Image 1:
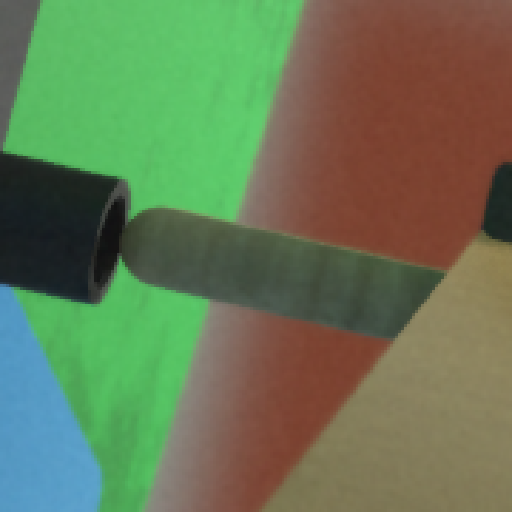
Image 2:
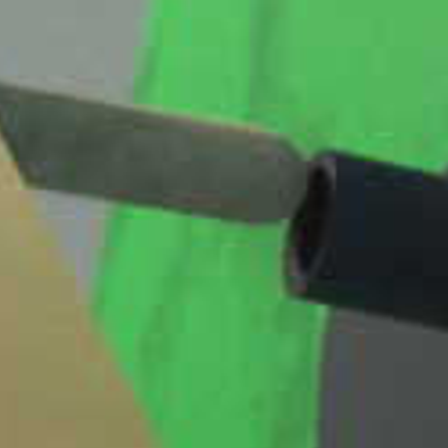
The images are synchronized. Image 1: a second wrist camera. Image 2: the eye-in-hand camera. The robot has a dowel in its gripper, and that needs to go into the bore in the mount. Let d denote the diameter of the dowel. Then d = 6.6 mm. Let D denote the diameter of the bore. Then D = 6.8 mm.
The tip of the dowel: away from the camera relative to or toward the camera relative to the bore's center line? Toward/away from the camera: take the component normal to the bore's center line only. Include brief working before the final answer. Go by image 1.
Image 1: tip at [122, 237], bore at [110, 242]
Image 2: tip at [304, 185], bore at [308, 222]
Let g be the gap along the axis, d the offset away from image 1's camera, and s the offset downward in image 1
s ≈ -0.6 mm
In image 1 it looks 0.8 mm out along the axis: 0.98 g + 0.21 d = 0.8
In image 2 it looks -2.4 mm across the axis (down is positive): -0.85 d - 0.52 s = -2.4
Solving: g = 0.1 mm, d = 3.2 mm
So: Away
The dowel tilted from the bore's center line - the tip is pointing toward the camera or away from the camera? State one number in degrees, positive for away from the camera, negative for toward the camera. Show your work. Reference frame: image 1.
If it were straight, the dowel would be seen about 78° from end-on
It's seen about 75° from end-on
Its back end leans 78 - 75 = 3° toward the camera, so its tip points away from the camera
So: +3
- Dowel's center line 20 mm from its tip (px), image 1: [368, 294]
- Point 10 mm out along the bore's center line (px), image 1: [238, 271]
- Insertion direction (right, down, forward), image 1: [-0.97, -0.22, -0.12]
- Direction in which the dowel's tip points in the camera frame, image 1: [-0.97, -0.23, -0.06]
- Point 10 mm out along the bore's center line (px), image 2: [162, 189]
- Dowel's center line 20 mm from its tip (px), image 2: [13, 133]
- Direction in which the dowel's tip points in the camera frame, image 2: [0.97, 0.18, 0.15]
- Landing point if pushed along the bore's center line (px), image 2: [307, 186]
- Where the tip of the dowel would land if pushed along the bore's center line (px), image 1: [120, 237]
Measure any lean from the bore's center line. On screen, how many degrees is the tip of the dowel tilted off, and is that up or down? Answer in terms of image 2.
3°, up
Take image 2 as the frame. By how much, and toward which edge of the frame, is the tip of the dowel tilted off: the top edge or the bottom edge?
3° toward the top edge
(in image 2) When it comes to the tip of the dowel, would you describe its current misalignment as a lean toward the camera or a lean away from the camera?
Away
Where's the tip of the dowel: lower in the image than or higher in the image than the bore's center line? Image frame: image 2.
Higher
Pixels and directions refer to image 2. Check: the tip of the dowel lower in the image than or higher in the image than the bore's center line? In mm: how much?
Higher, 2.3 mm
